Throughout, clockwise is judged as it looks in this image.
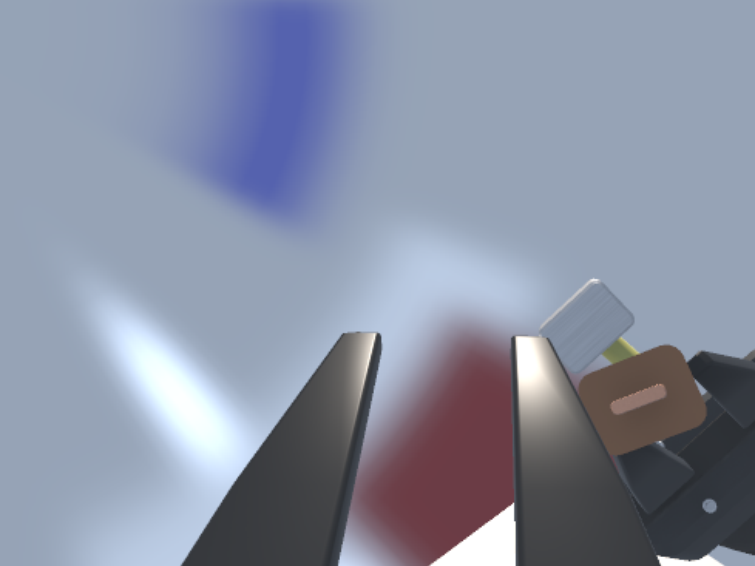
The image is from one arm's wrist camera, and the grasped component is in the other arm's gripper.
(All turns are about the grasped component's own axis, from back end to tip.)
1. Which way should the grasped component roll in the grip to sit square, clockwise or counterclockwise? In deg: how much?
Counterclockwise, 21°
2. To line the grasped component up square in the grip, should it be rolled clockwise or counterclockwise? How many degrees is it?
Counterclockwise, 21°
